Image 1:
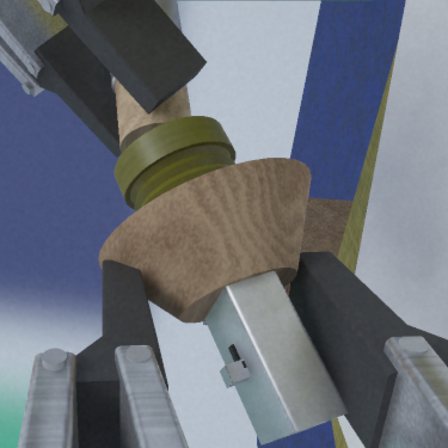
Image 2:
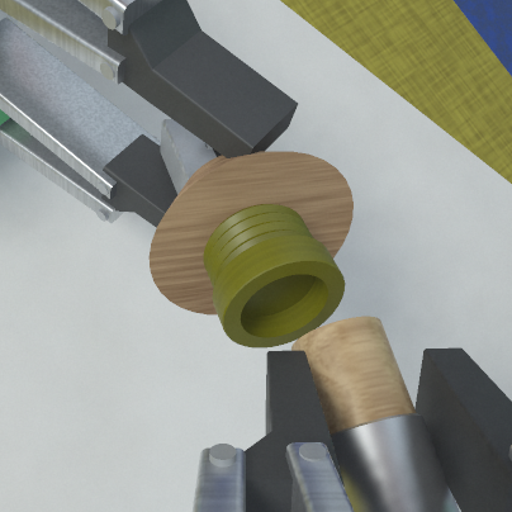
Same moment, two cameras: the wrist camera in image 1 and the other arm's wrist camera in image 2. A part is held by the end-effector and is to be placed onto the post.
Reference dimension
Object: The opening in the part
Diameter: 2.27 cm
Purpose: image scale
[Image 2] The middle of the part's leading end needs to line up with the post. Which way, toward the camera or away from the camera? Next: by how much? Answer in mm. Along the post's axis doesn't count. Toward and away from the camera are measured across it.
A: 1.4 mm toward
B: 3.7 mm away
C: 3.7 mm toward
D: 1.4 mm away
B

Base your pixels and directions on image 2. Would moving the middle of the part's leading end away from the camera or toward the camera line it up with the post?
Away

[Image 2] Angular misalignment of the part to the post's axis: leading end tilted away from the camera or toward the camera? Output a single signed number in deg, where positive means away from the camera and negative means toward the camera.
-15

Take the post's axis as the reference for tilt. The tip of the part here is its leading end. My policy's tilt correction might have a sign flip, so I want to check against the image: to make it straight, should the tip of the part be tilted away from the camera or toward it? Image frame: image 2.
The tip should be tilted away from the camera.

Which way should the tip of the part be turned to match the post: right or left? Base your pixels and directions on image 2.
Left

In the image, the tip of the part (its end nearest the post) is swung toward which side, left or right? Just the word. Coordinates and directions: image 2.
right
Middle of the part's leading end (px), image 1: (167,153)
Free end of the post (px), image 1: (157,144)
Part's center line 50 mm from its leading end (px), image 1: (248,319)
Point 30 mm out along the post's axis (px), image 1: (168,235)
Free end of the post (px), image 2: (335,336)
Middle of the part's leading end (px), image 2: (284,307)
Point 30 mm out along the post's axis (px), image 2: (299,232)
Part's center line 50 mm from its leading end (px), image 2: (223,184)
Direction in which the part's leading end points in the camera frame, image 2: [0.25, 0.75, -0.61]
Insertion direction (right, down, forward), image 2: [0.22, 0.90, -0.38]
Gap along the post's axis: 9.9 mm
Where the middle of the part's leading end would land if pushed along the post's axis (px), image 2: (296,344)
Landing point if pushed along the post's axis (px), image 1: (164,124)
